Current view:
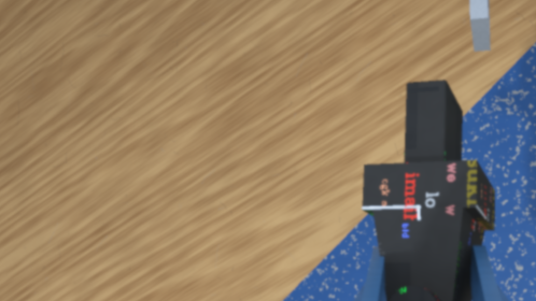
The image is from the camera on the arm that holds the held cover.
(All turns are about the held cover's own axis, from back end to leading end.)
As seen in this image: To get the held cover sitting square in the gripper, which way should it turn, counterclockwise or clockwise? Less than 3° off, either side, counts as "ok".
Clockwise

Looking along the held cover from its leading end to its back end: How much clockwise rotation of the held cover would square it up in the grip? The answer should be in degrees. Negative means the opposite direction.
-13

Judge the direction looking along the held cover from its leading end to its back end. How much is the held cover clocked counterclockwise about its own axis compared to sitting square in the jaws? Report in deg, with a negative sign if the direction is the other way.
-13

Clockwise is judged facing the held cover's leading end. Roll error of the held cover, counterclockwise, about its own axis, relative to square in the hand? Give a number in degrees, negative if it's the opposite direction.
-13
